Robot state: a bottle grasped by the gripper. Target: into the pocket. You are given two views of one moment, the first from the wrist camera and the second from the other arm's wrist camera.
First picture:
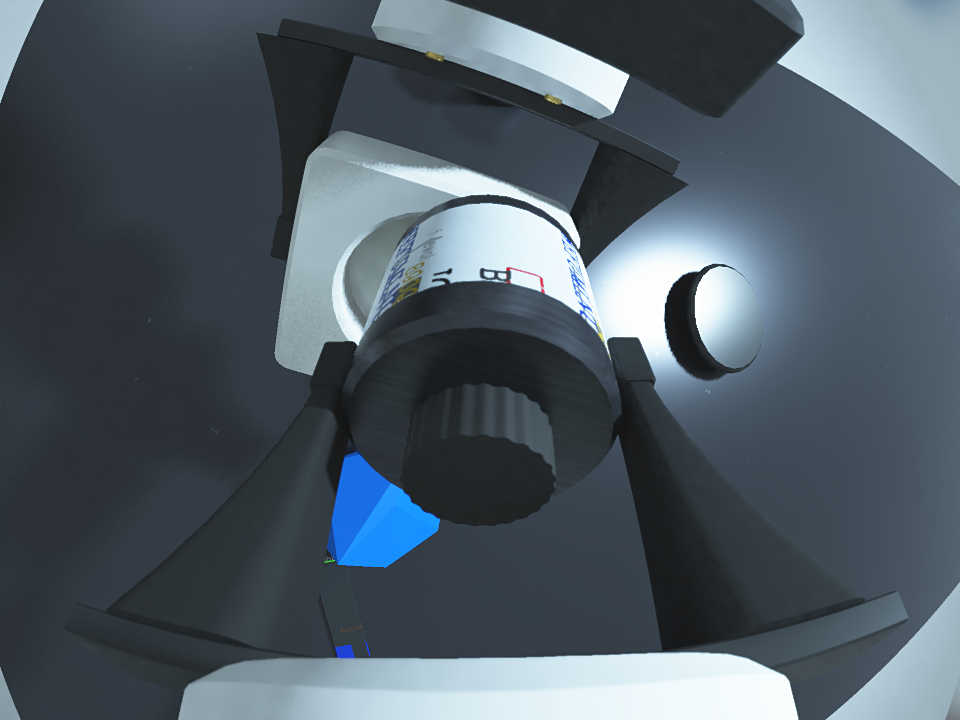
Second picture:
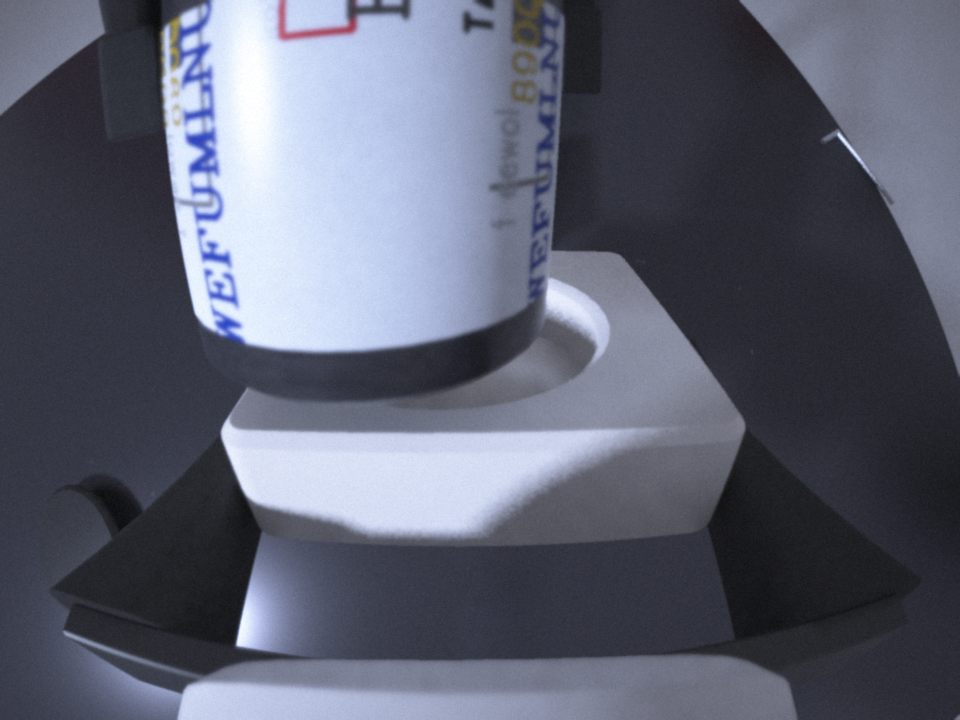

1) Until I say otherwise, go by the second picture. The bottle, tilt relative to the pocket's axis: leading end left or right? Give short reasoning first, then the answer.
Leading end at [372, 316]
30 mm back along its center line: [363, 132]
If it were straight, that would be at [355, 133]
The difference has a component of 7.9 px right
At about 6.75 px/mm, that's 7.9 / 6.75 = 1.2 mm
Its back end leans asin(1.2 / 30) = 2° that way, so its leading end points left
=> Left
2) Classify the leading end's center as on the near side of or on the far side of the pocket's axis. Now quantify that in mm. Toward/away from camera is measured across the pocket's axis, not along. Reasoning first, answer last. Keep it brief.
The second picture: leading end at [372, 316], pocket at [450, 316]
The first picture: leading end at [486, 283], pocket at [431, 305]
Let g be the gap along the axis, d the offset away from the second picture's camera, and s the offset to the right in the second picture
s ≈ -14.4 mm
In the second picture it looks 0.8 mm out along the axis: 0.91 g + 0.42 d + 0.03 s = 0.8
In the first picture it looks -8.5 mm out along the axis: 0.55 g + 0.83 d - 0.03 s = -8.5
Solving: g = 9.1 mm, d = -16.8 mm
=> Near side, 16.8 mm
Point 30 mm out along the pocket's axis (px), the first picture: [423, 365]
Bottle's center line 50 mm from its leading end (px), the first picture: [481, 406]
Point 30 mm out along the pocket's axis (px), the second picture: [445, 171]
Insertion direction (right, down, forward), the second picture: [0.01, 0.86, 0.50]
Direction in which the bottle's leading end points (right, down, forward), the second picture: [-0.02, 0.87, 0.49]
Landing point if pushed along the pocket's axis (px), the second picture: [378, 364]
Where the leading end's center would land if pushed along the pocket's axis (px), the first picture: [486, 268]
